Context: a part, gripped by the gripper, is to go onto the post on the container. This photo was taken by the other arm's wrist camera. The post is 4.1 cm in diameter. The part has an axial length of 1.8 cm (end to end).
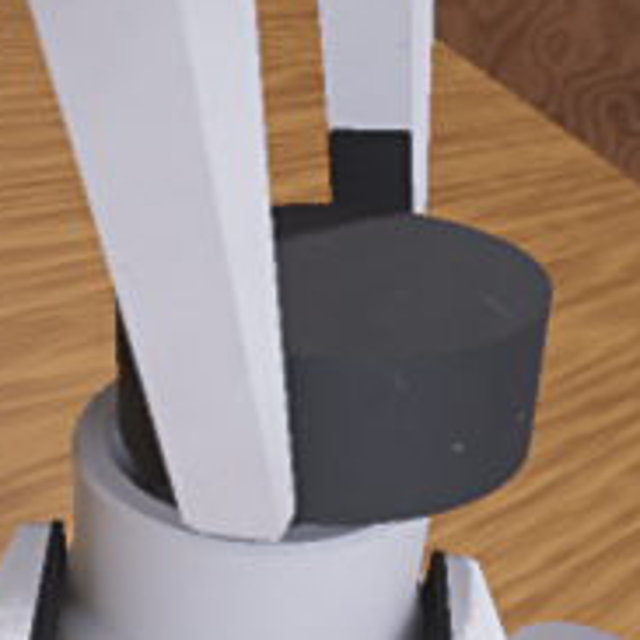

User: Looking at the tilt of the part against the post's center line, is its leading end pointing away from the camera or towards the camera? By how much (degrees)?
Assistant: towards, 6°
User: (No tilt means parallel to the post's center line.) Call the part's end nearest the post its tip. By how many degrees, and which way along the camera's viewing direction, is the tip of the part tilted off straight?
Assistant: 6° toward the camera
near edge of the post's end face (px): [241, 542]
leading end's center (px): [323, 422]
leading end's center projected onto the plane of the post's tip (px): [320, 445]
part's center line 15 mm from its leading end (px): [330, 293]
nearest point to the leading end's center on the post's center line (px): [258, 412]
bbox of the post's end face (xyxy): [79, 348, 431, 544]
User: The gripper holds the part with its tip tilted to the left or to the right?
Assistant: The tip is tilted to the right.
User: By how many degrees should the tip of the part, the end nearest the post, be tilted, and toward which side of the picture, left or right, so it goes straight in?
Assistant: 3° to the left
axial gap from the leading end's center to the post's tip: 3.1 mm
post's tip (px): [256, 436]
